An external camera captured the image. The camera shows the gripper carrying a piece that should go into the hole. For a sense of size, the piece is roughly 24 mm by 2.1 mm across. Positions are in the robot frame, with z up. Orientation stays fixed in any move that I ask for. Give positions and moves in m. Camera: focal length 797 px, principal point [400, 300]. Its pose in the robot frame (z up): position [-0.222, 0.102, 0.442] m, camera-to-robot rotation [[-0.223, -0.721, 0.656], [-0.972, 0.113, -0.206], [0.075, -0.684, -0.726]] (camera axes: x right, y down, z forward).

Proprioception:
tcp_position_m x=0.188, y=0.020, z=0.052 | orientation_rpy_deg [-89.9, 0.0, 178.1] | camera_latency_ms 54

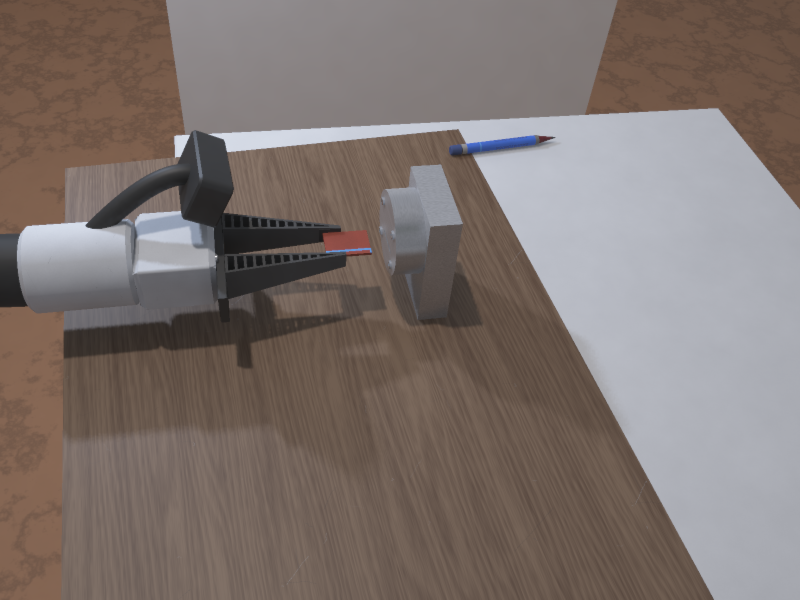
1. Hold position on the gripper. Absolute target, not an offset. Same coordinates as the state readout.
x=0.188, y=0.020, z=0.052
